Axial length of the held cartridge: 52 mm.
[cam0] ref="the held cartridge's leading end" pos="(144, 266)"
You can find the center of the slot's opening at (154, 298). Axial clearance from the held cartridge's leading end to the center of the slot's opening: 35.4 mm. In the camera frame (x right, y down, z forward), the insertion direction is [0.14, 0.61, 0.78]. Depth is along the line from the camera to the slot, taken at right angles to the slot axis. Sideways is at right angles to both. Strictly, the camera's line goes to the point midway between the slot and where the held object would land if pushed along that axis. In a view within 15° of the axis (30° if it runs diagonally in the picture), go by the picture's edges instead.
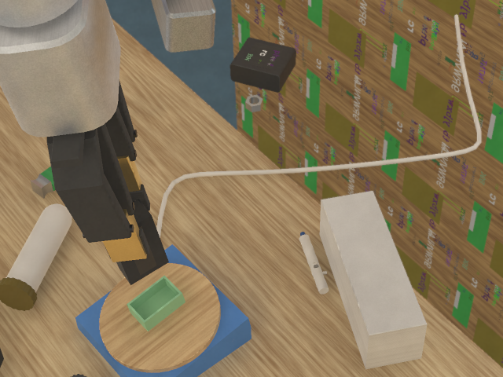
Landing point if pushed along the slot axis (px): (156, 296)
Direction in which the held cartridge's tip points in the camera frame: [0.14, 0.61, 0.78]
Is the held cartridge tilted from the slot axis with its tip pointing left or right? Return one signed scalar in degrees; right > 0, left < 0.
0
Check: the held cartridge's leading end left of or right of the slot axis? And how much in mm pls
2 mm right
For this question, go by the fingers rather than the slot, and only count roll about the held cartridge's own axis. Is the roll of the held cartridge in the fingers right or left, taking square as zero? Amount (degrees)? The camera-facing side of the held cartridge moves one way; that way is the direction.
30 deg right
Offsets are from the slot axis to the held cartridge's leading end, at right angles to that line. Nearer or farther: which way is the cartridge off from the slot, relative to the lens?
Farther
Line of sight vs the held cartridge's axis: 36 deg
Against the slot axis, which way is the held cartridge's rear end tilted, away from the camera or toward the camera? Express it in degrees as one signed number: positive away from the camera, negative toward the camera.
0
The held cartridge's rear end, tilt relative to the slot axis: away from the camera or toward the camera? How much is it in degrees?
0 deg
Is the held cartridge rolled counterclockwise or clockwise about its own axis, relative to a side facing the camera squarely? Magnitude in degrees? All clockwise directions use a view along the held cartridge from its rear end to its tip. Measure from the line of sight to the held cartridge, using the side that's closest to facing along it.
11 deg counterclockwise
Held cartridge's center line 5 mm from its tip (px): (142, 261)
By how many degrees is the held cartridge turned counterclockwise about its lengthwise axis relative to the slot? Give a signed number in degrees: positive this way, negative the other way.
-7
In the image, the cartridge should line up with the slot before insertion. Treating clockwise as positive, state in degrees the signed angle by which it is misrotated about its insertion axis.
+7°
